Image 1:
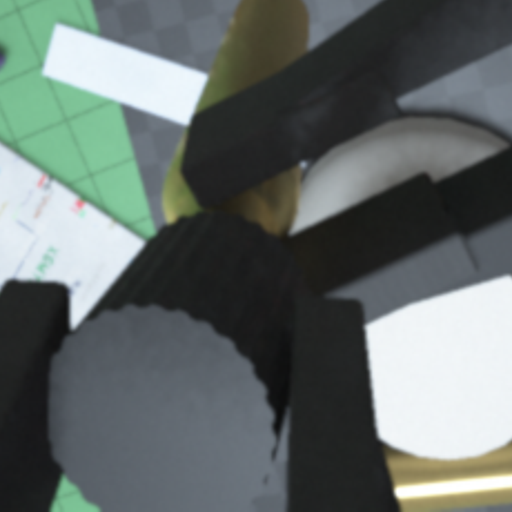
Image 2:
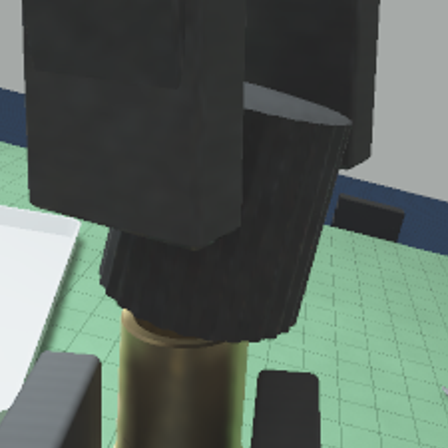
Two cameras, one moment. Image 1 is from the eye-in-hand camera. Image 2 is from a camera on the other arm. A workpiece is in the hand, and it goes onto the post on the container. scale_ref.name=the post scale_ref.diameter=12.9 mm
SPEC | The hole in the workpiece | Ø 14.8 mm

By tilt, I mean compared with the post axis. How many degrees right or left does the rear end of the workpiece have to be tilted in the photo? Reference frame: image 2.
11° left.

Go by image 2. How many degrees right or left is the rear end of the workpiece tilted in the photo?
11° right.

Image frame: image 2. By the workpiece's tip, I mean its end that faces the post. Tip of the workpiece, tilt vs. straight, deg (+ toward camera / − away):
2°

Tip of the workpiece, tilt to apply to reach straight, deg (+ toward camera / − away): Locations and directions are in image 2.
-2°

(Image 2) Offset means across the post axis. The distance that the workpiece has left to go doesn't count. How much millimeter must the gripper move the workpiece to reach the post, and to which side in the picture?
1.2 mm to the left

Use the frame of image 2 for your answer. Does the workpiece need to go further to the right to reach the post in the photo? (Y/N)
N

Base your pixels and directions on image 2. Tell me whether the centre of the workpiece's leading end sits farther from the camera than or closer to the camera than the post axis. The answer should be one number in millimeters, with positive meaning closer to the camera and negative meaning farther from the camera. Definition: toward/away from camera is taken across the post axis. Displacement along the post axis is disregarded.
+3.0

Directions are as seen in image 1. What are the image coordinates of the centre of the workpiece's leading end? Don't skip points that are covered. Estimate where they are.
[219, 300]

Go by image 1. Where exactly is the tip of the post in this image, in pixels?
[207, 298]

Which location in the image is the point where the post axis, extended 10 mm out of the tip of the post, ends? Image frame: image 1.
[192, 364]

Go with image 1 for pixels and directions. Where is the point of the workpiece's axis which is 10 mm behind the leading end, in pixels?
[190, 355]

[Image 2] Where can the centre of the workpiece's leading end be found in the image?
[200, 289]

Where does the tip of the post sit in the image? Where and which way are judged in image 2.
[186, 312]

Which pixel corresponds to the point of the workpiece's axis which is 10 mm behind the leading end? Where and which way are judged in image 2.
[226, 190]

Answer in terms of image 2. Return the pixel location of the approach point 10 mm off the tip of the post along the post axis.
[192, 217]

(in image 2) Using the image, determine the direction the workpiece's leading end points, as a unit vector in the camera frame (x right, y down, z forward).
[-0.26, 0.96, 0.12]

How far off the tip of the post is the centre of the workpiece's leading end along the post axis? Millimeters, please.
3.9 mm

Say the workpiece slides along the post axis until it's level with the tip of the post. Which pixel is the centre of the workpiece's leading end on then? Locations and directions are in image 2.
[198, 327]

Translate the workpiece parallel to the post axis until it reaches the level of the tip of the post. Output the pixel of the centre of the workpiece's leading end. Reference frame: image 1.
[223, 278]

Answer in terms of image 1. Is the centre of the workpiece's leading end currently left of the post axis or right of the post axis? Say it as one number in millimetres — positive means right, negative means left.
+1.2

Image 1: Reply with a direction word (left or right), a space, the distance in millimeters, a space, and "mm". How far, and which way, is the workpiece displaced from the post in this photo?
right 1.2 mm

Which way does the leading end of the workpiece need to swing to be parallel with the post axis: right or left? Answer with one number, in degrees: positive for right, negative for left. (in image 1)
-9
